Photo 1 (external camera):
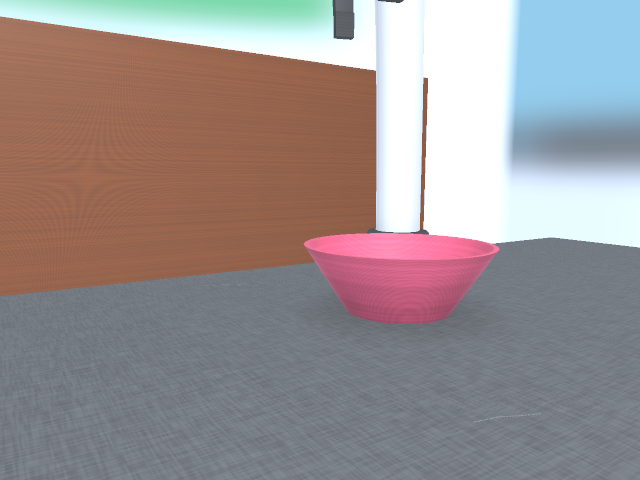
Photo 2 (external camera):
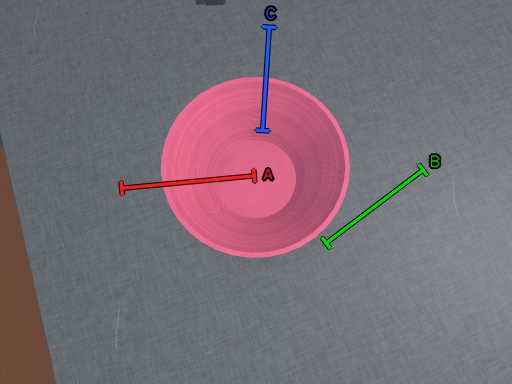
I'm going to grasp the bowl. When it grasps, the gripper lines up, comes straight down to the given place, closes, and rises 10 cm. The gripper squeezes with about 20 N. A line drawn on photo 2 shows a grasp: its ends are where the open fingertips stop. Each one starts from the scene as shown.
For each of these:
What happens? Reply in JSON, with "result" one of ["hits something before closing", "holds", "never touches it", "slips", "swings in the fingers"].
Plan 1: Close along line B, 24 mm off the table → {"result": "never touches it"}
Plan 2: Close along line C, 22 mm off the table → {"result": "swings in the fingers"}
